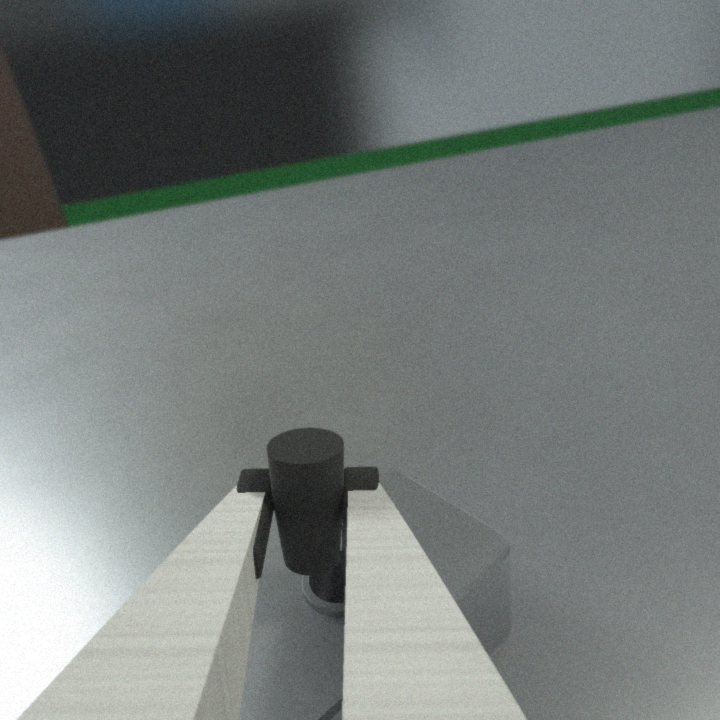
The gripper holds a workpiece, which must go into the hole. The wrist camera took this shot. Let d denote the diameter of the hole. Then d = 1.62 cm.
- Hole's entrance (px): [341, 575]
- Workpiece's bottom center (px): [311, 556]
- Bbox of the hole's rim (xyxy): [308, 550, 374, 603]
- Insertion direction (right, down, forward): [0.13, 0.86, 0.49]
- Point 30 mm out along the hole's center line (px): [322, 480]
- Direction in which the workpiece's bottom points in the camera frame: [0.02, 0.94, 0.35]
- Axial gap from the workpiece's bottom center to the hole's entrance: 9.0 mm
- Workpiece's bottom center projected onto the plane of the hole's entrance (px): [318, 583]
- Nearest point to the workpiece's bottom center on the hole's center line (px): [336, 549]
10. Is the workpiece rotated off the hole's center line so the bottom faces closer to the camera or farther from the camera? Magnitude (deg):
Closer, 8 degrees
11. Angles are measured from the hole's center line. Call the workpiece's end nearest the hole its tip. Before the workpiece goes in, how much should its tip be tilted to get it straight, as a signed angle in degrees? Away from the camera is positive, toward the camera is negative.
+8°
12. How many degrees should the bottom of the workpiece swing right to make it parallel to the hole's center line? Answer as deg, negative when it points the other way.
8
